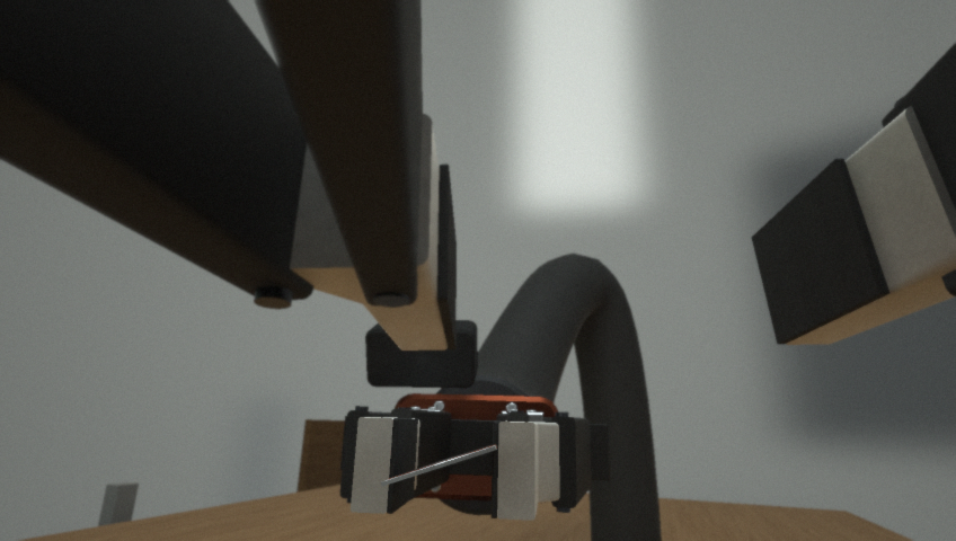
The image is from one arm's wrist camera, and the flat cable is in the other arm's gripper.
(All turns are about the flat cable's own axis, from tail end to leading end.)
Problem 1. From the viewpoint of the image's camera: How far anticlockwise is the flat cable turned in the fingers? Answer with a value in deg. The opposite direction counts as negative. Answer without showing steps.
18.7
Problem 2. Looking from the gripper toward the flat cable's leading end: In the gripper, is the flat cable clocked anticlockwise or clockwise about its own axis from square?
Clockwise
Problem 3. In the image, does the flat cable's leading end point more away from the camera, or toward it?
Toward
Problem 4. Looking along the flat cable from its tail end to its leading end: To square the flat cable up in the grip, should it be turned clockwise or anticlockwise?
Anticlockwise
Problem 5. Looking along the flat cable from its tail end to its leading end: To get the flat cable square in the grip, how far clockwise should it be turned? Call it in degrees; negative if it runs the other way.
-18.7
